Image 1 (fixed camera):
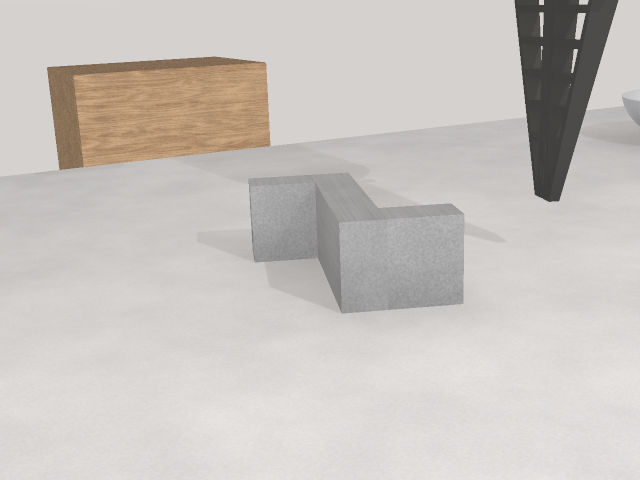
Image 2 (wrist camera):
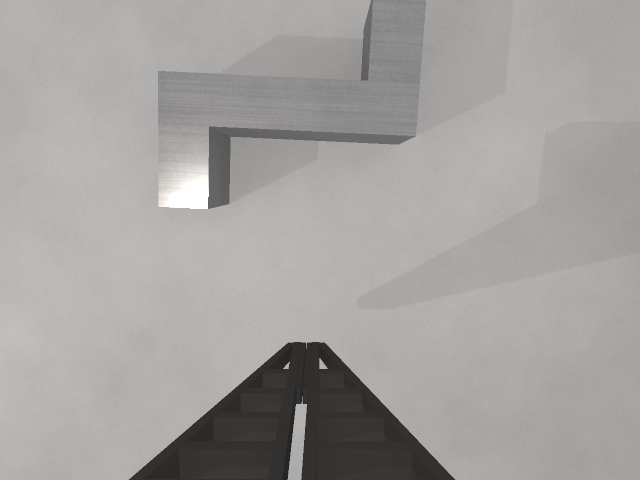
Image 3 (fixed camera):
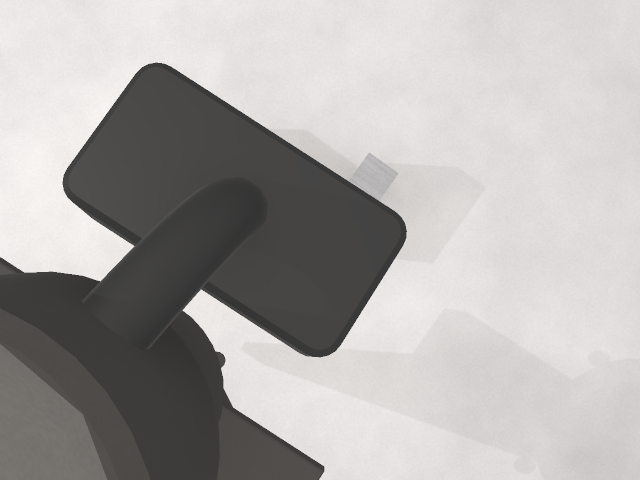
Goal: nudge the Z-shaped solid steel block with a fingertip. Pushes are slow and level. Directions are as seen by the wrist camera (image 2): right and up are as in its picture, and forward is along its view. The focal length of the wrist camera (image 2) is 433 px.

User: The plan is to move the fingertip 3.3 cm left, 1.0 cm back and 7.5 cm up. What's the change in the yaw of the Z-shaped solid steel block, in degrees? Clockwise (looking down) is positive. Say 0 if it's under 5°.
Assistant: 27

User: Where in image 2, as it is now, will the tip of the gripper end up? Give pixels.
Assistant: (194, 106)

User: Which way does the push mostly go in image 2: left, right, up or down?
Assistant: up

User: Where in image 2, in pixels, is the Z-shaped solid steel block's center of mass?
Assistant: (291, 111)

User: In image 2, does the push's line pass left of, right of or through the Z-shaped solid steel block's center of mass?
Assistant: Left of it
